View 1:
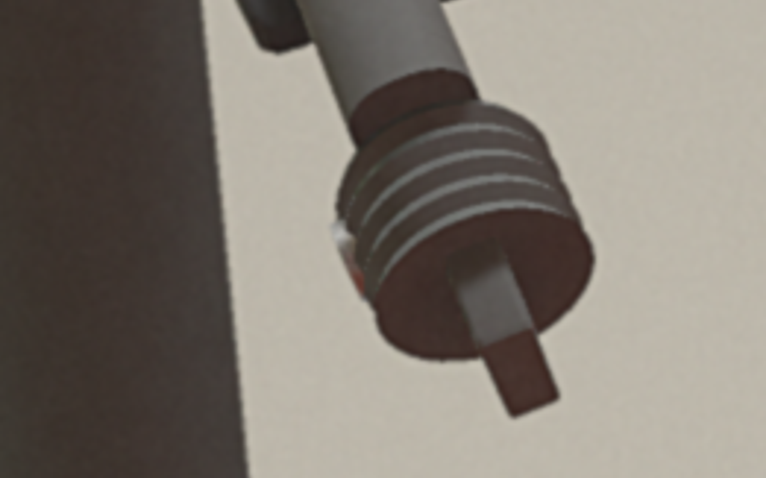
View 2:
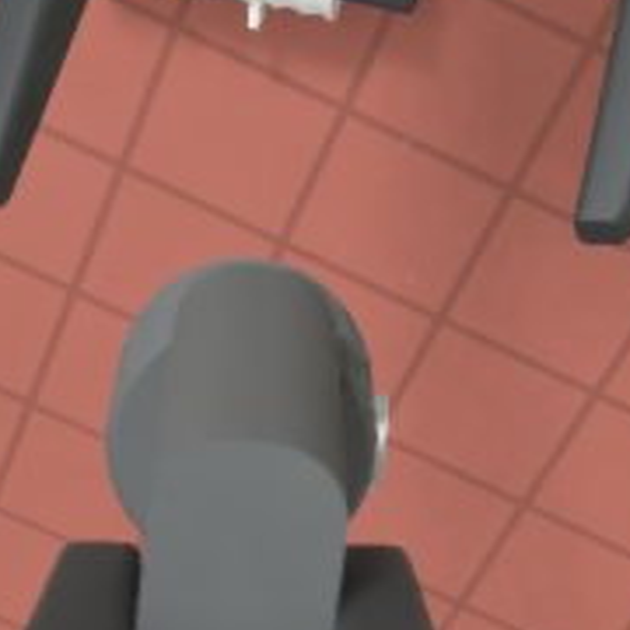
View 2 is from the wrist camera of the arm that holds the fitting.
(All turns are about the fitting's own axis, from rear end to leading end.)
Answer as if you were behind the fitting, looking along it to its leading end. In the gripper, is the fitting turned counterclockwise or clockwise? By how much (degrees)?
Clockwise, 6 deg
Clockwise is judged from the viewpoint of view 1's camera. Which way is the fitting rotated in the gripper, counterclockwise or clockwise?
Counterclockwise
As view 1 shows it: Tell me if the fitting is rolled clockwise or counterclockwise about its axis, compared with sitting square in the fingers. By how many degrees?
Counterclockwise, 6 deg
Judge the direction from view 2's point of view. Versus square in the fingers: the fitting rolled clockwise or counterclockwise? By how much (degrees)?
Clockwise, 6 deg
